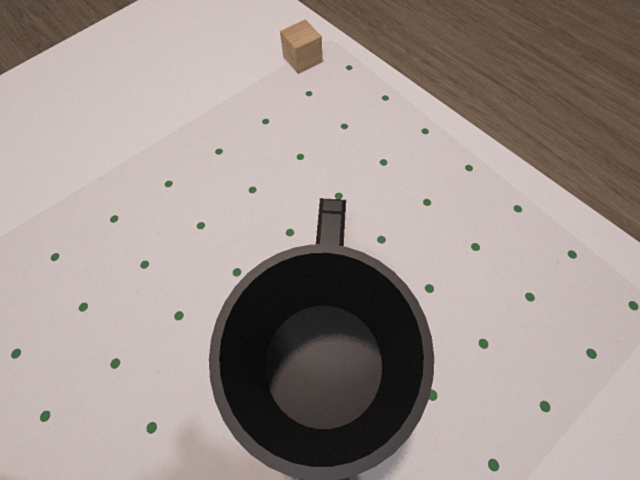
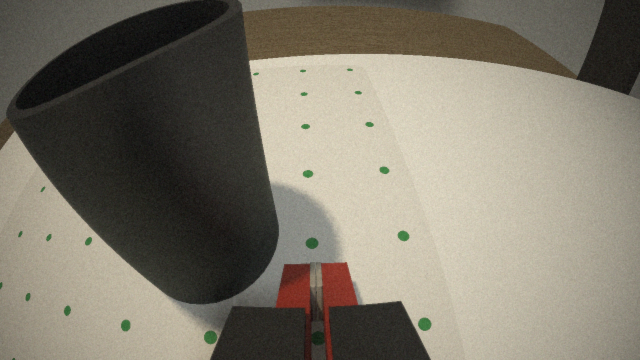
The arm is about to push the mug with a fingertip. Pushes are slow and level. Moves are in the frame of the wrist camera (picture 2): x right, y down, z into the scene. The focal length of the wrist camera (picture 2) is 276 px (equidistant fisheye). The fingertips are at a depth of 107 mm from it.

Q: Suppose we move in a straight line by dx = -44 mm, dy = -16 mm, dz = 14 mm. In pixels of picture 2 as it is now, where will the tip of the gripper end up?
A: [221, 231]

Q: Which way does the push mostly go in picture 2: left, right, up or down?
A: left

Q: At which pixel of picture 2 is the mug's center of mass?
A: [166, 166]

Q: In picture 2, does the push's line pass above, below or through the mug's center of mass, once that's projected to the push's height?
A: Through it

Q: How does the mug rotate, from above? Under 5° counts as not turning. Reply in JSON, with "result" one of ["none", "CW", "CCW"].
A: {"result": "none"}

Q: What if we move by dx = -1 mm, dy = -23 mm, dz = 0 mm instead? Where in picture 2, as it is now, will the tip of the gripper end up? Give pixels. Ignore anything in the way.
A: [312, 224]

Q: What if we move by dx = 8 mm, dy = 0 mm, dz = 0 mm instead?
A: [335, 278]
